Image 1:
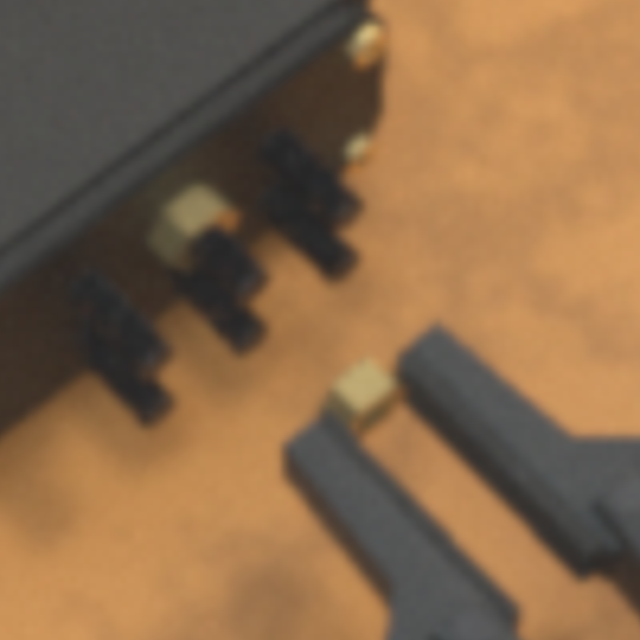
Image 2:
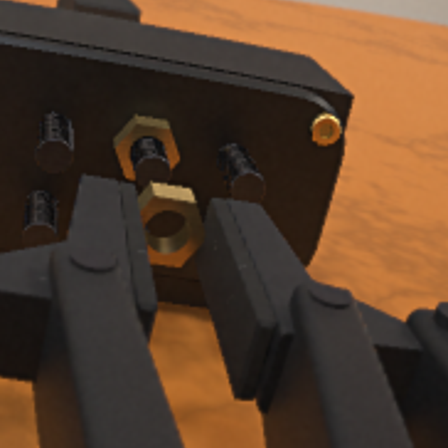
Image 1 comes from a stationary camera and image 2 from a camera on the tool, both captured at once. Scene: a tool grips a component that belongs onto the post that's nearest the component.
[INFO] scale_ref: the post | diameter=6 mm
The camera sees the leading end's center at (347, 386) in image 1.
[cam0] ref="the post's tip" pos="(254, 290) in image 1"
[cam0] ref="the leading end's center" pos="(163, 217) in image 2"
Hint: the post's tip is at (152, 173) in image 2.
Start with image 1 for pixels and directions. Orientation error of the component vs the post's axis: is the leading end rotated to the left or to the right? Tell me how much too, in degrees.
right, 0.1°
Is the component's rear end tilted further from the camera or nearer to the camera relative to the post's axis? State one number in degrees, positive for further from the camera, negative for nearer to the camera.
0.0
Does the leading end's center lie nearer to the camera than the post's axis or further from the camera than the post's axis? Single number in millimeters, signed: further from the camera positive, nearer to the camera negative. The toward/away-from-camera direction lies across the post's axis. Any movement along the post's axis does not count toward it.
0.1
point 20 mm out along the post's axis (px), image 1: (363, 401)
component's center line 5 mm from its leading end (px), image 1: (375, 414)
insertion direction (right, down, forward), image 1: [-0.65, -0.68, 0.35]
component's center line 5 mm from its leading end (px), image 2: (167, 231)
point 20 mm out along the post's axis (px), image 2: (166, 224)
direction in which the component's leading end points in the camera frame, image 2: [0.01, -0.36, 0.93]
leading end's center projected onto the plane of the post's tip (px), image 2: (152, 173)
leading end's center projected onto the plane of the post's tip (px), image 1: (254, 291)
